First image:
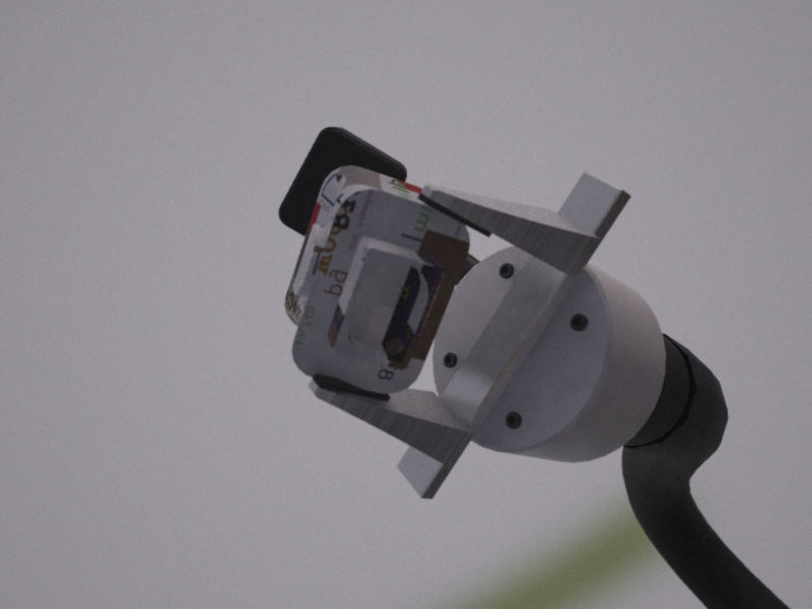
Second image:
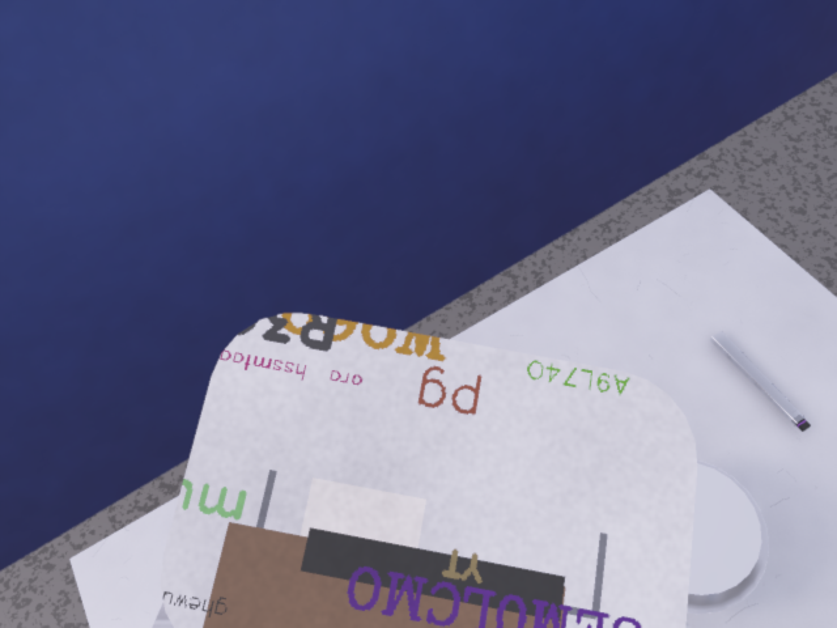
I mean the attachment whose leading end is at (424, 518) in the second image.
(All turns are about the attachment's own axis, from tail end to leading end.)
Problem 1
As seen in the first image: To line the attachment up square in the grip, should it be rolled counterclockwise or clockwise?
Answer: clockwise
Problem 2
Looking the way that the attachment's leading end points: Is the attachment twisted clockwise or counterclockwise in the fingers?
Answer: clockwise
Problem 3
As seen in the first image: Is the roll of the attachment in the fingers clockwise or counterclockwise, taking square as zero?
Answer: counterclockwise
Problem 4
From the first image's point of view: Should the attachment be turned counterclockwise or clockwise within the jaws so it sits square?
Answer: clockwise
